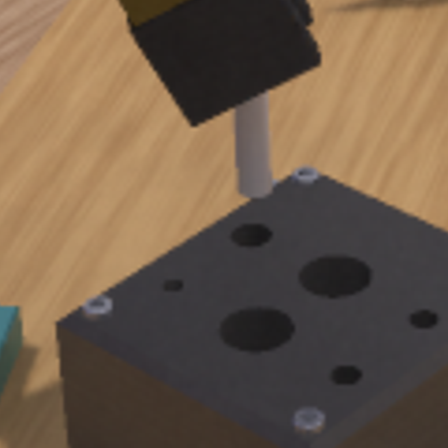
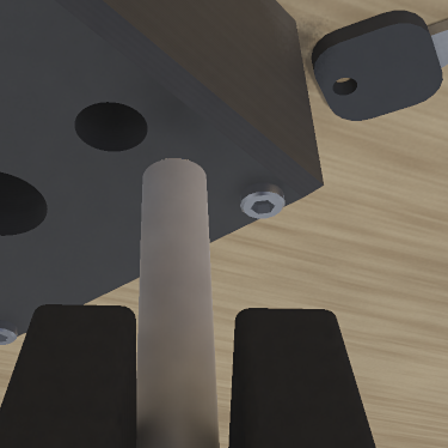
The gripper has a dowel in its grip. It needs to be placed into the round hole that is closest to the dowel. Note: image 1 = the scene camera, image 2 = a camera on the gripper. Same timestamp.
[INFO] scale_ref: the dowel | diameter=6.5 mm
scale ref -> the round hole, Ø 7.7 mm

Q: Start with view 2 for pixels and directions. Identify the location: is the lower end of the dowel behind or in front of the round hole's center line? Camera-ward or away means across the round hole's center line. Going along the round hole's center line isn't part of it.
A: behind
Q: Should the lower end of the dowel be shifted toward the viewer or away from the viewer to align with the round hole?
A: toward
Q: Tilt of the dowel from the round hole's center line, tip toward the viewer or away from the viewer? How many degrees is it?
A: 0°
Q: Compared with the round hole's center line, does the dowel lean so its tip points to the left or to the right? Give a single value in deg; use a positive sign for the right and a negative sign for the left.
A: -1
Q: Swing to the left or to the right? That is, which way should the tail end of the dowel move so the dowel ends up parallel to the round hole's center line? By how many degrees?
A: left, 1°
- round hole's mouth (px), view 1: [251, 235]
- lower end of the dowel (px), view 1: [254, 190]
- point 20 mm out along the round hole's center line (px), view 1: [246, 142]
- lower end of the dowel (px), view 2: [174, 175]
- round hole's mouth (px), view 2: [111, 127]
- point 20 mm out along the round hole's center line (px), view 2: [92, 300]
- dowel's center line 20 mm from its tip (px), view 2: [176, 367]
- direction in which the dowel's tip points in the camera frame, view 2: [-0.03, -0.71, 0.70]
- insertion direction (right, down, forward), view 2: [-0.01, -0.71, 0.70]
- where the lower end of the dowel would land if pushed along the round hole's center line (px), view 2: [175, 137]
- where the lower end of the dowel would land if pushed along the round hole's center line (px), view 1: [256, 214]
